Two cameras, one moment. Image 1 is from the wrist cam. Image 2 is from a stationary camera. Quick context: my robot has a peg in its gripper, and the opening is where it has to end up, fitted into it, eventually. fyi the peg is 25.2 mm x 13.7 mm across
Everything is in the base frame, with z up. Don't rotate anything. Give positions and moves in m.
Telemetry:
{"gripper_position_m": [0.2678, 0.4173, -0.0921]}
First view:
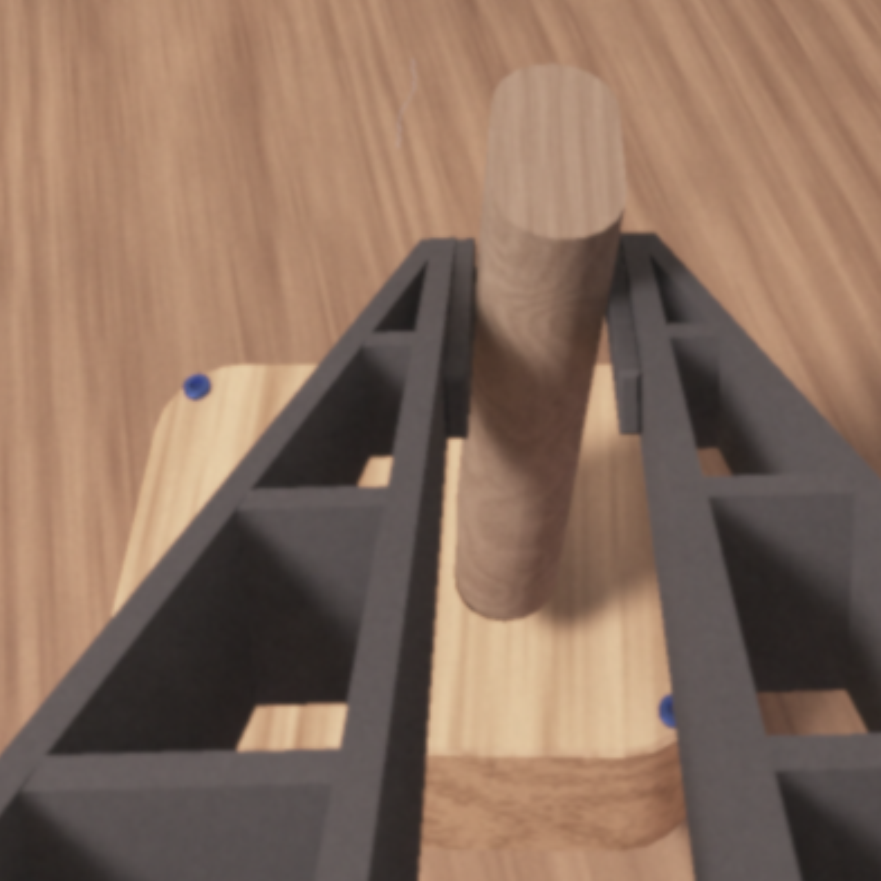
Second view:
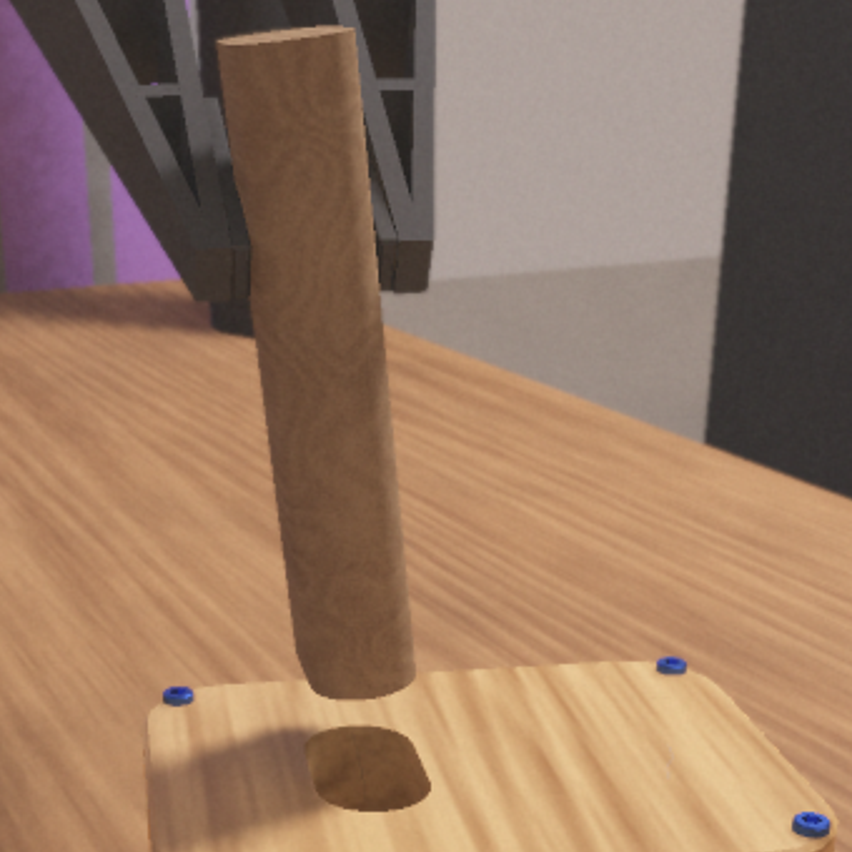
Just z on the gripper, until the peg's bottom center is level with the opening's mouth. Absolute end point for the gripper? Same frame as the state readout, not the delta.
[0.2678, 0.4173, -0.1042]

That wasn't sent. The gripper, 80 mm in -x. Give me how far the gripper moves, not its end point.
[-0.0800, 0.0000, 0.0000]
